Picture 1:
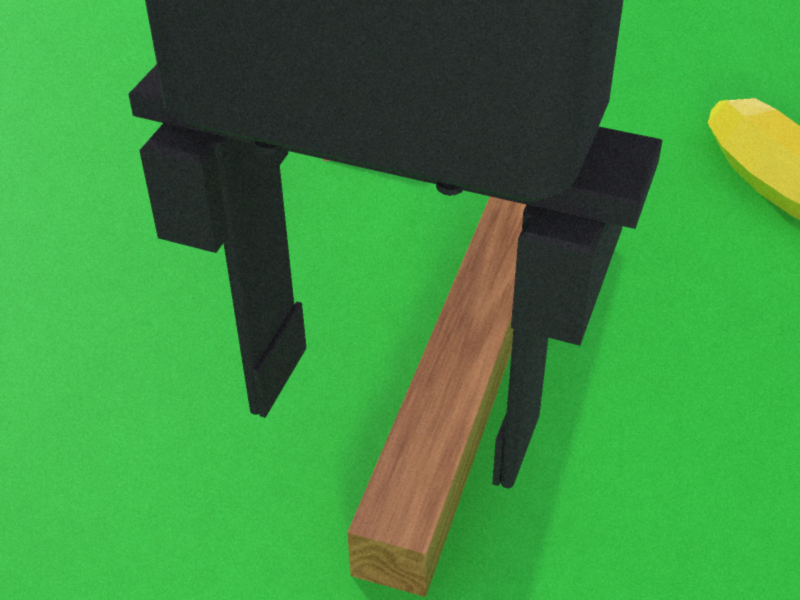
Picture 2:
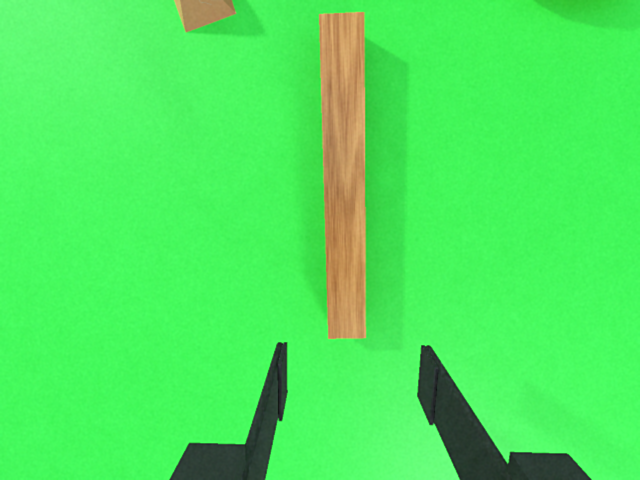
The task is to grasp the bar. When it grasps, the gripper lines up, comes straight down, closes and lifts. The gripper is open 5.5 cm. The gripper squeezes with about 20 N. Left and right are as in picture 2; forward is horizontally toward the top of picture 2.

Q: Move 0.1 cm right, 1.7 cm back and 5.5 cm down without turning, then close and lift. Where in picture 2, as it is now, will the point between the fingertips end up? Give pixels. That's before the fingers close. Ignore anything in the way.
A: (345, 340)

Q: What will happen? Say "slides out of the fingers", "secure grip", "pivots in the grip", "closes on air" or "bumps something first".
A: secure grip

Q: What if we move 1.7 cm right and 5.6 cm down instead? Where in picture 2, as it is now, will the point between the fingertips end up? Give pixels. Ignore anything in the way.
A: (372, 313)

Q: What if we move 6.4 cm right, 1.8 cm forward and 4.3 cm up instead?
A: (612, 407)

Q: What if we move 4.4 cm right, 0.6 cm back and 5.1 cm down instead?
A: (420, 326)

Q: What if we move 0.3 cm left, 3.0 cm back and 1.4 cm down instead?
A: (343, 407)
